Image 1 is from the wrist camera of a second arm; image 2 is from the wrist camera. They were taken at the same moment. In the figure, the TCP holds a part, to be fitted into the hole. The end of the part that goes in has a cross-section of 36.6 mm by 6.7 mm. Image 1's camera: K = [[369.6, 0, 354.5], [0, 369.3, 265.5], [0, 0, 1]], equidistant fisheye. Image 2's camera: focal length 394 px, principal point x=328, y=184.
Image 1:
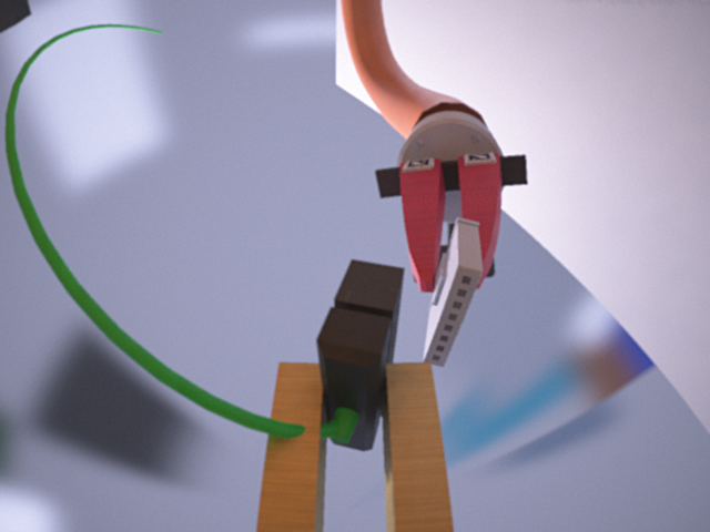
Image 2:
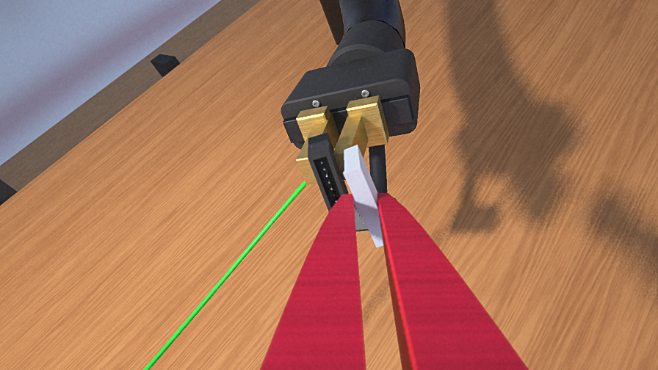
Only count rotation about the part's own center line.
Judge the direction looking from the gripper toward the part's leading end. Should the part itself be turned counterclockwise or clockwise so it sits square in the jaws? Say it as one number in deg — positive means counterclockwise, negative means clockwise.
-21
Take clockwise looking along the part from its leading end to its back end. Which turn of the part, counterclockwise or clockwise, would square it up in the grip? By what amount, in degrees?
Counterclockwise, 21°
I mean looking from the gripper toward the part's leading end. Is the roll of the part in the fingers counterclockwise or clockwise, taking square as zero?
Counterclockwise
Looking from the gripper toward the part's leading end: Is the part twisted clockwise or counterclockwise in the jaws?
Counterclockwise
